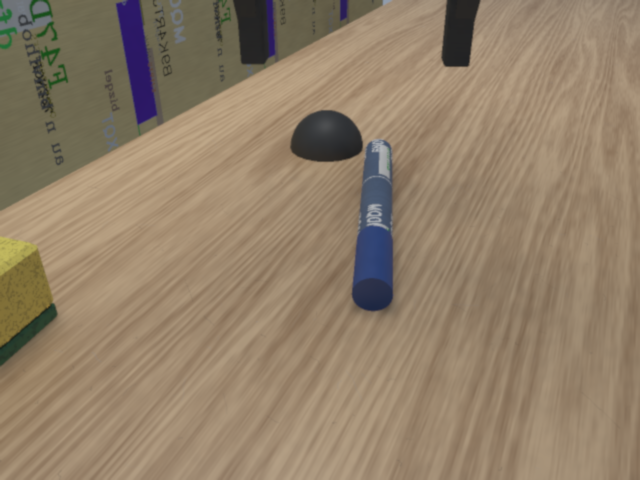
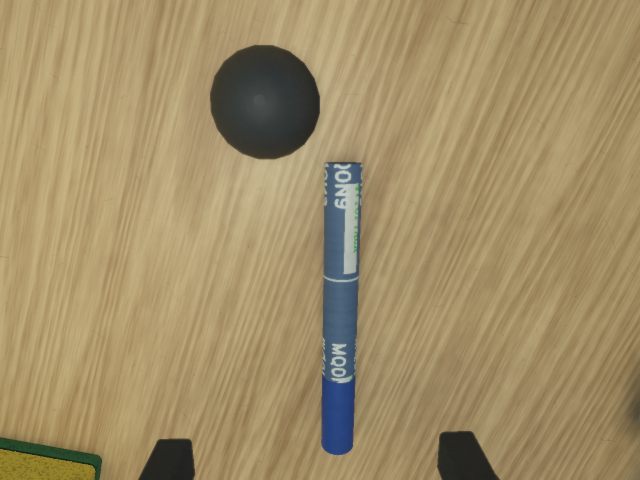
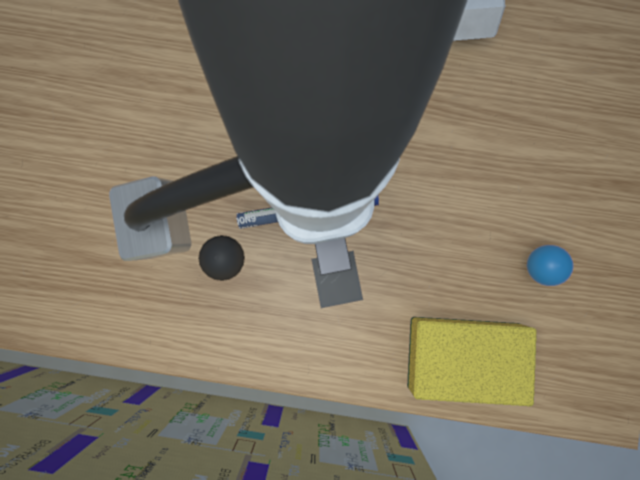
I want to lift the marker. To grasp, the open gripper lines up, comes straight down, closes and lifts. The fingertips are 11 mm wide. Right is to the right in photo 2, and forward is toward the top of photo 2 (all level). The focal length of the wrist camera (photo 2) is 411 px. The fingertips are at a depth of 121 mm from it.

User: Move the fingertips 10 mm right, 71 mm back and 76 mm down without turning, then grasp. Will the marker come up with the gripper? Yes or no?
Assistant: No

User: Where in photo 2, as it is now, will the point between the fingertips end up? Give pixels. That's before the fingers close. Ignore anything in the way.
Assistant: (333, 456)

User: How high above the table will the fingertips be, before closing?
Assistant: 6 mm
